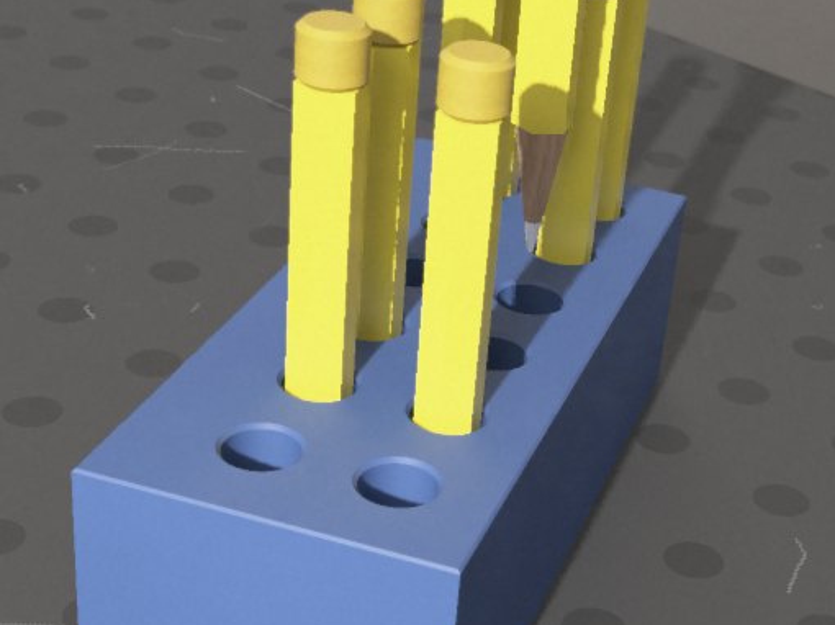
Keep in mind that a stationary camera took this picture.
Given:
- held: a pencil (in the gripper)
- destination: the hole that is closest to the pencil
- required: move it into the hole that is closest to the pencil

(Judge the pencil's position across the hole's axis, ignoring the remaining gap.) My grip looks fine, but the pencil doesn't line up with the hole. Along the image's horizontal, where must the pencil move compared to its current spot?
To the right of it.
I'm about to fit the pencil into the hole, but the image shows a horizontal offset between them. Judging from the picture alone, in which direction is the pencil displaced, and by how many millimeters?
Left, 1 mm.
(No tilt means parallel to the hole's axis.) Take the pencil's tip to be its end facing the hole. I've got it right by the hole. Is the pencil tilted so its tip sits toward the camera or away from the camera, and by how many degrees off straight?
Tip away from the camera, 3°
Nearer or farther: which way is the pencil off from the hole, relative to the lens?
Farther
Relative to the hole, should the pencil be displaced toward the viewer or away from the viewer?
Toward the viewer
